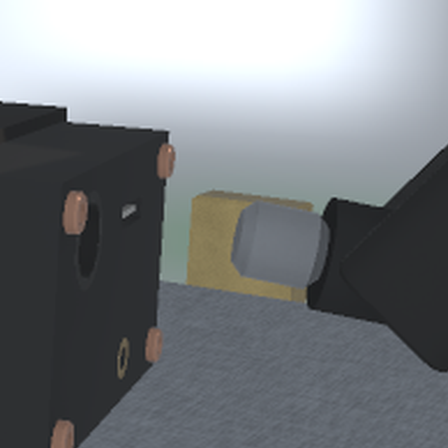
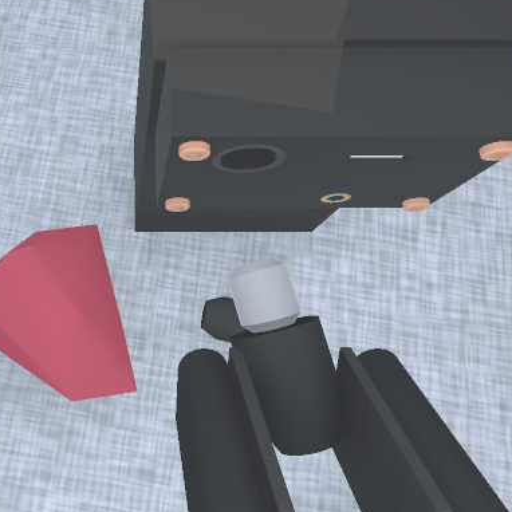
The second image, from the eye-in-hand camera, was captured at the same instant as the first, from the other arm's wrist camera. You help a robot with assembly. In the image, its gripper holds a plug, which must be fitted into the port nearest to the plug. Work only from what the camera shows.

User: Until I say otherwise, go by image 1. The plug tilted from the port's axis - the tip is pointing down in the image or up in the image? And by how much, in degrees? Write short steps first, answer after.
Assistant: Tip at (237, 236)
10 mm back along its center line: (297, 248)
If it were straight, that would be at (298, 242)
The difference has a component of 6.1 px down in the image
At about 6.15 px/mm, that's 6.1 / 6.15 = 1.0 mm
Its rear end leans asin(1.0 / 10) = 6° that way, so its tip points up in the image
Answer: up, 6 degrees

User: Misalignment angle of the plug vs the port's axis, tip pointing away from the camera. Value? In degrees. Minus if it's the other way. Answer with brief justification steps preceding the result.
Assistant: If it were straight, the plug would be seen about 81° from end-on
It's seen about 97° from end-on
Its rear end leans 97 - 81 = 16° away from the camera, so its tip points towards the camera
Answer: -16

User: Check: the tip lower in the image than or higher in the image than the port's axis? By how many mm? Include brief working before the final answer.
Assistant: Tip at (237, 236), port at (89, 240)
Gap along the axis ≈ 25.2 mm
Pushed straight in, it lands at (88, 220)
Its miss has a component of 19.9 px up in the image
Scale that way ≈ 5.94 px/mm
Offset = 19.9 / 5.94 = 3.4 mm
Answer: higher, 3.4 mm

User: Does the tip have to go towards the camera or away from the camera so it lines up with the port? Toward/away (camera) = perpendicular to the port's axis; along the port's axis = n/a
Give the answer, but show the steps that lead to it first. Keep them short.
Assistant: Image 1: tip at (237, 236), port at (89, 240)
Image 2: tip at (253, 261), port at (248, 159)
Let g be the gap along the axis, d the offset away from image 1's camera, and s the offset downward in image 1
s ≈ -3.4 mm
In image 1 it looks 23.8 mm out along the axis: 0.97 g + 0.25 d = 23.8
In image 2 it looks -0.6 mm across the axis (right is positive): 0.91 d - 0.42 s = -0.6
Solving: g = 25.1 mm, d = -2.2 mm
Answer: away
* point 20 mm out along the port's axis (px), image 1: (206, 253)
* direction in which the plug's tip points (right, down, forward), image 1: [-0.98, -0.20, -0.01]
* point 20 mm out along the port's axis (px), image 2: (255, 242)
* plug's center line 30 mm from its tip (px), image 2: (297, 405)
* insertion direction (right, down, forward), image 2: [0.00, -0.94, 0.34]
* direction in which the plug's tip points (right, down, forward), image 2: [-0.25, -0.95, 0.19]
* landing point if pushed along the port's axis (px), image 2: (244, 153)
